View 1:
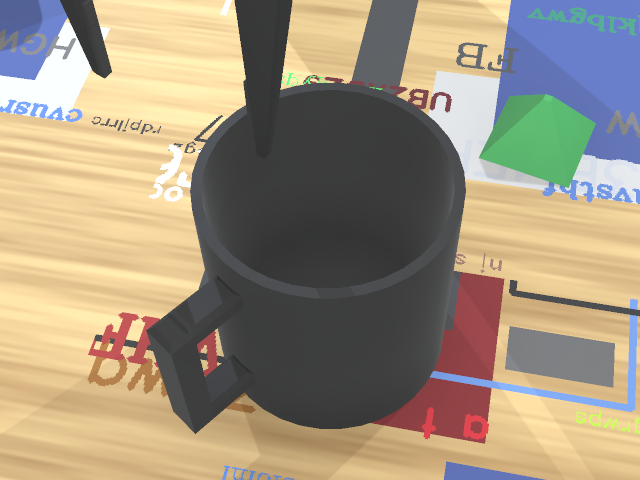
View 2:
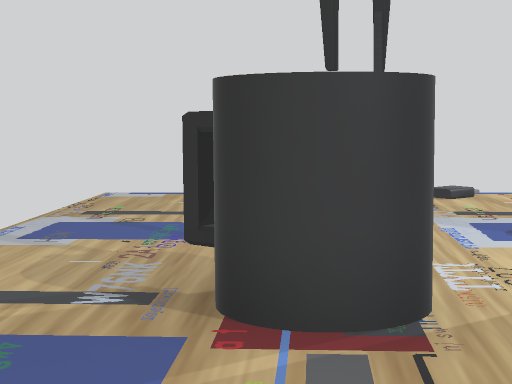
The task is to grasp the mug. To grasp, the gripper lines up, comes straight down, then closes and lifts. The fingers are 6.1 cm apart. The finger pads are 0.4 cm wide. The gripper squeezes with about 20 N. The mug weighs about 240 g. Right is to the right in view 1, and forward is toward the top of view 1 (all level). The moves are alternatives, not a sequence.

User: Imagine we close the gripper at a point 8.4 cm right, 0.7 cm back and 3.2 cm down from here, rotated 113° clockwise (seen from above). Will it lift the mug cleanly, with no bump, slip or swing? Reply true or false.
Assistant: true

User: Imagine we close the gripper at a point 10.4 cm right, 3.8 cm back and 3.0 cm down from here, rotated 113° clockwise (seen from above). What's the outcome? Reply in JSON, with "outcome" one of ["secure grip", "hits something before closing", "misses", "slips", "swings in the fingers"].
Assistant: {"outcome": "hits something before closing"}

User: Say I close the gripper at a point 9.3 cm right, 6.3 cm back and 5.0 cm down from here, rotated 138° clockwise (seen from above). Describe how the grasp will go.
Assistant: A finger hits the mug on the way in.
